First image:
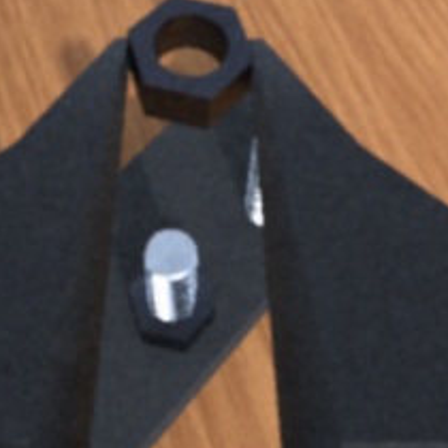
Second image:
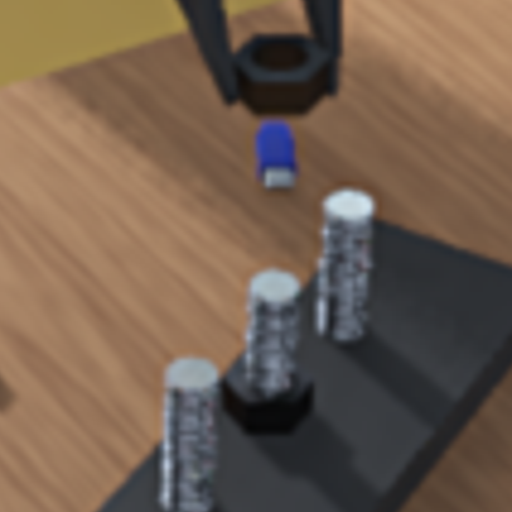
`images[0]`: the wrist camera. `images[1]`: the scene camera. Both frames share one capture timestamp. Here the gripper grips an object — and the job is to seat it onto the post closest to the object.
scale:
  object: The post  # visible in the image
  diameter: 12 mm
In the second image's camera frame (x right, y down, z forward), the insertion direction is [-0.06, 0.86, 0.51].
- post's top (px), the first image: (170, 252)
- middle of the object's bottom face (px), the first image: (188, 77)
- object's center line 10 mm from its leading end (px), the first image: (191, 44)
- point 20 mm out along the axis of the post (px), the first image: (169, 215)
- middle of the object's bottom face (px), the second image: (279, 94)
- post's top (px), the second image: (274, 285)
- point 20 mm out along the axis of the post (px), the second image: (278, 216)
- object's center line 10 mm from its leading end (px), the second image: (279, 57)
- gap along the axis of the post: 59.8 mm
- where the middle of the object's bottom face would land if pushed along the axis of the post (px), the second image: (267, 306)
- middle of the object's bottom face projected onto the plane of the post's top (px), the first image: (186, 220)

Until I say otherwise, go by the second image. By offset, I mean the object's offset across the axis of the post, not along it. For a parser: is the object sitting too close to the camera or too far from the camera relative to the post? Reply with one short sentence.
It is too close to the camera.

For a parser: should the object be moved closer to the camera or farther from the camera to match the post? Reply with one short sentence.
It should be moved farther from the camera.

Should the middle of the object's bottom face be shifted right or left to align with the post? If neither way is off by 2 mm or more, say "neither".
neither

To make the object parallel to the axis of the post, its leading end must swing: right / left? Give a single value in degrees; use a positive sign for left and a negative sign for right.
2.4

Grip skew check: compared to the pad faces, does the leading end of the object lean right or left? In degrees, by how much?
right, 2.6°
